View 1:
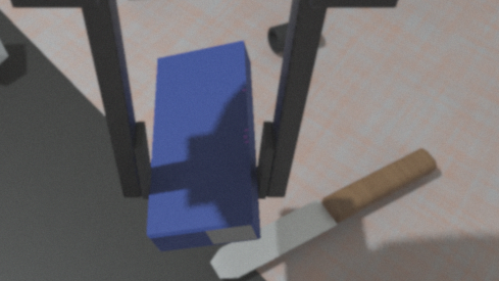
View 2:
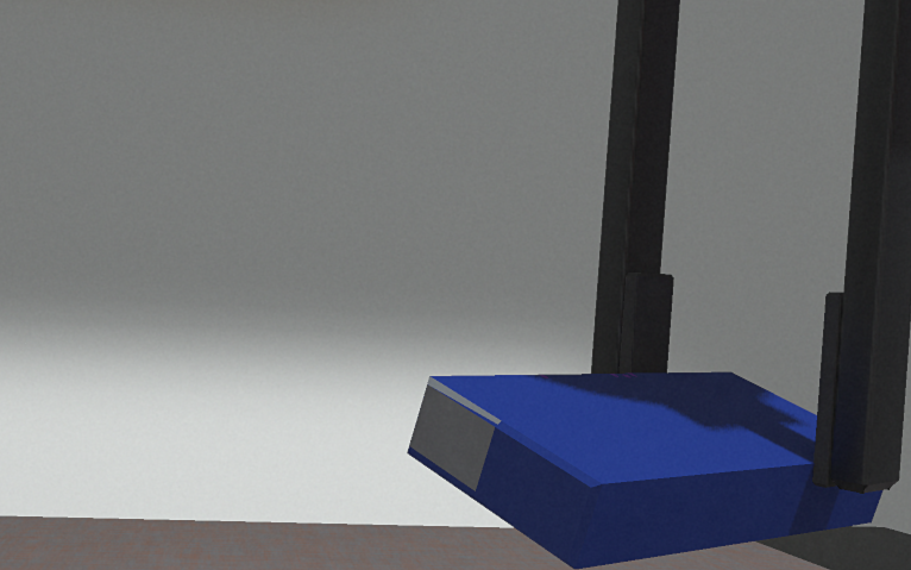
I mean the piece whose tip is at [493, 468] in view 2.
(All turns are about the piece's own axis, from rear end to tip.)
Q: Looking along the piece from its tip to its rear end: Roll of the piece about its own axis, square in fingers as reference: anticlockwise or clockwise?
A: clockwise
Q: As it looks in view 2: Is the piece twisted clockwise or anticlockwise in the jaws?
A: clockwise
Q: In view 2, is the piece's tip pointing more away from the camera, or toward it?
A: toward
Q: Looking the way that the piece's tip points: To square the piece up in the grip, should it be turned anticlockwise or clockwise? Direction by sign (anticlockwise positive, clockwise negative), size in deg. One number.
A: -16
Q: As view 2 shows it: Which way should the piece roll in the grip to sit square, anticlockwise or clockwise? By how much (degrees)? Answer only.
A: 16° anticlockwise
